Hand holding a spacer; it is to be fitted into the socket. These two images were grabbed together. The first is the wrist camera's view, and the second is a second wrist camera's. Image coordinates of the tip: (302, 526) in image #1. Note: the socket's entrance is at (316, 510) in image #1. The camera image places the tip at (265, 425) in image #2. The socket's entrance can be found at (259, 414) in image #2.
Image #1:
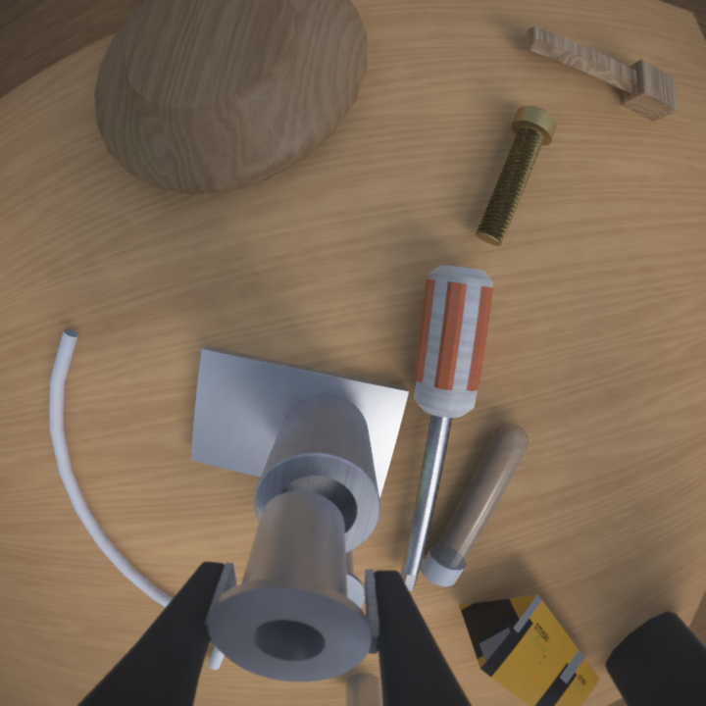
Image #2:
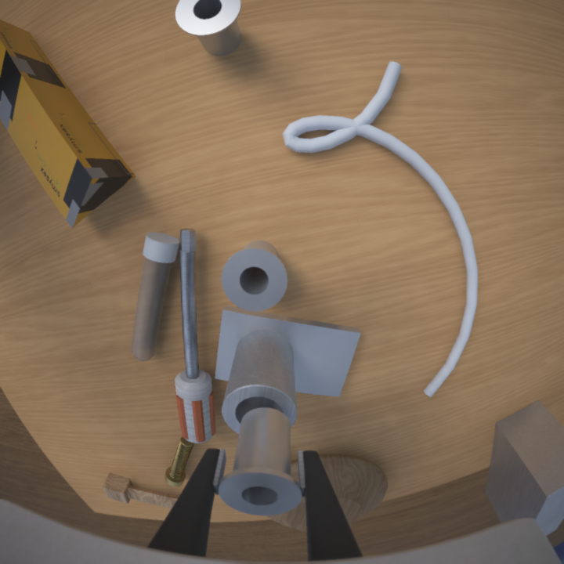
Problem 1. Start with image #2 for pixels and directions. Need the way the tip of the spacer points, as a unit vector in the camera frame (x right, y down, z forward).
[0.02, -0.32, 0.95]

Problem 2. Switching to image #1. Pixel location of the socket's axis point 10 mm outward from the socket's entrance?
(314, 534)

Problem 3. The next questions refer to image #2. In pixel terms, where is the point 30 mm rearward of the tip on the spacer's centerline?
(260, 487)

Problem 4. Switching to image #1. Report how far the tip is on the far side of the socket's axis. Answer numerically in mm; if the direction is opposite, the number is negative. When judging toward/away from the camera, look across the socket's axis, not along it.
0.5

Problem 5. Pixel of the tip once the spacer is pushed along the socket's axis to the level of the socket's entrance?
(304, 510)

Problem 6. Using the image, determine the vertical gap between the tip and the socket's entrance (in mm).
6.6 mm

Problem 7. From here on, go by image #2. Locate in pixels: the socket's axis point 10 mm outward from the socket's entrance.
(257, 431)

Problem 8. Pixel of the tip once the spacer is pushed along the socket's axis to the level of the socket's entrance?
(266, 414)

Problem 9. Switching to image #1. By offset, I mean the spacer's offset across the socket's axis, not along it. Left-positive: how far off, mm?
2.9 mm

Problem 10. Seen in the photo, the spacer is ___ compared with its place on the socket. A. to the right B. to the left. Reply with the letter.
B

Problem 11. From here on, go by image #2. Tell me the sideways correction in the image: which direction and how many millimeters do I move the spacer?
Left, 3.0 mm
